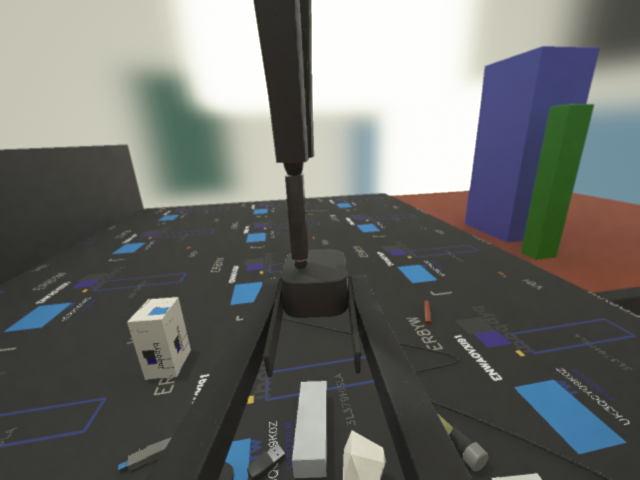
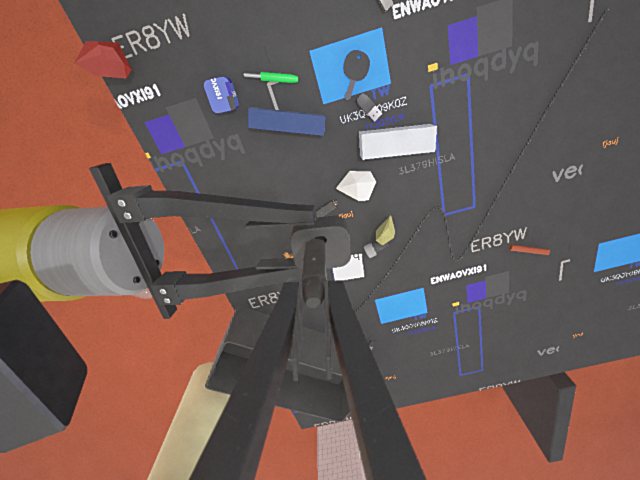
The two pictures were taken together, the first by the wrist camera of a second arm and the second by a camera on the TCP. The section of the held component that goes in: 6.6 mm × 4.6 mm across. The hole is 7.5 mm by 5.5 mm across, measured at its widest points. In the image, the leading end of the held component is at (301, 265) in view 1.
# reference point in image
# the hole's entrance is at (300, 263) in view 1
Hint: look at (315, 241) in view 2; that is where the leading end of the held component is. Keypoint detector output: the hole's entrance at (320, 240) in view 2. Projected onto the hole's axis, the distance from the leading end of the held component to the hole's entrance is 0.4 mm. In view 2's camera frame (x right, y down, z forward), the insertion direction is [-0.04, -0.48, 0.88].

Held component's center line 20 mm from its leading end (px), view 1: (297, 220)
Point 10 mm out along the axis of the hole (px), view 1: (299, 242)
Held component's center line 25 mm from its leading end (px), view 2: (314, 265)
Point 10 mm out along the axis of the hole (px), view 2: (320, 248)
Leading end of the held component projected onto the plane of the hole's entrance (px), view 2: (315, 241)
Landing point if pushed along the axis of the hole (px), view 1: (301, 266)
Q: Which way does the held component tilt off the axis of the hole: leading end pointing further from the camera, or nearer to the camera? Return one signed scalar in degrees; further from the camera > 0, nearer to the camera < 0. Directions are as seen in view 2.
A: 0
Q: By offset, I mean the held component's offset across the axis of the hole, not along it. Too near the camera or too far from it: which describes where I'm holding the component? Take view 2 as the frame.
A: Too far from it.
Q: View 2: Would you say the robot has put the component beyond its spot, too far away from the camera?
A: Yes
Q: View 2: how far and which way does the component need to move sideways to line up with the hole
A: 2.8 mm right
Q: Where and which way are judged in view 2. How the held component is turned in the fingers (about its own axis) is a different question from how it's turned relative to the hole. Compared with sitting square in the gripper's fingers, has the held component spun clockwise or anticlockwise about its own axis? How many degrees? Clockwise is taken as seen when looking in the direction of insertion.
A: 5° anticlockwise
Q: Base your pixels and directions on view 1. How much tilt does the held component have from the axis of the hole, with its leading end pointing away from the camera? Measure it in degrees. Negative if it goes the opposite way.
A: 0
